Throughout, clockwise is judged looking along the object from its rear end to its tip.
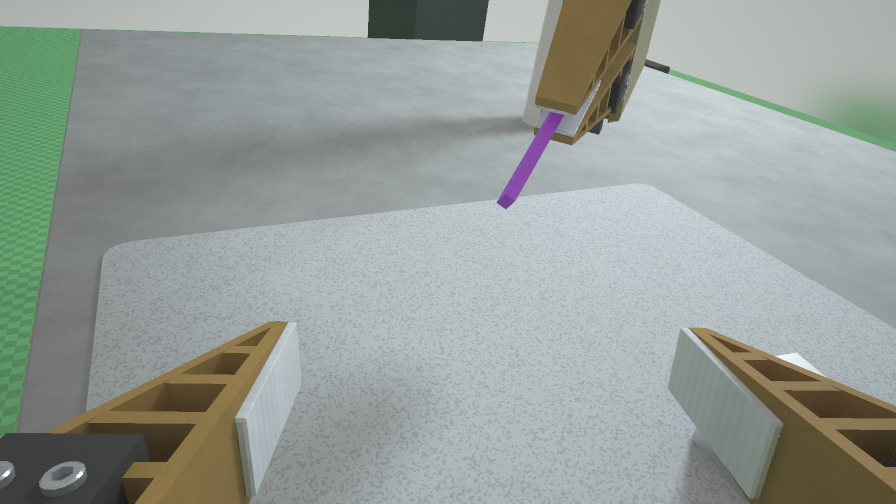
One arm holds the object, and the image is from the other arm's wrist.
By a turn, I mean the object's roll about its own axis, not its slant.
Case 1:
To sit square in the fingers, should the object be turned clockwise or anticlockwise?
Clockwise
